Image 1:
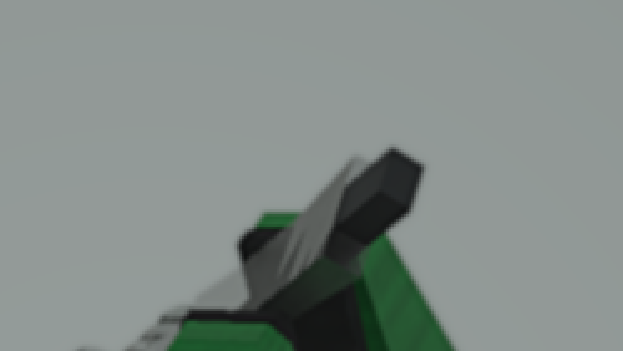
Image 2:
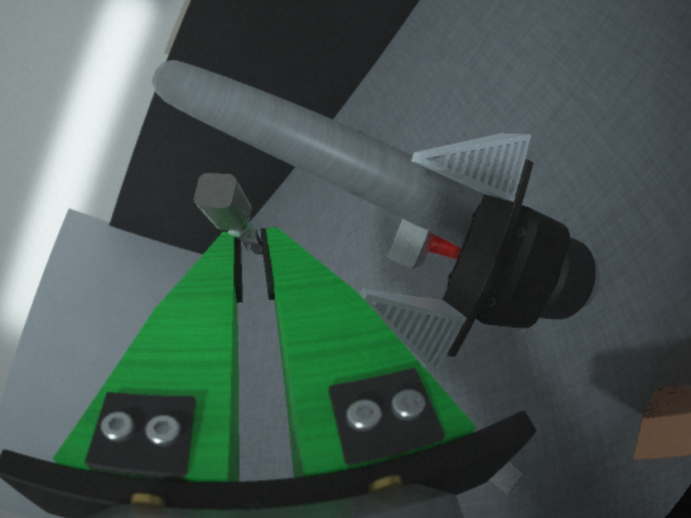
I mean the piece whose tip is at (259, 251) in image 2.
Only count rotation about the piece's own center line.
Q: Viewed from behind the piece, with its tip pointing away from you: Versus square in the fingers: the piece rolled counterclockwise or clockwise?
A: Clockwise
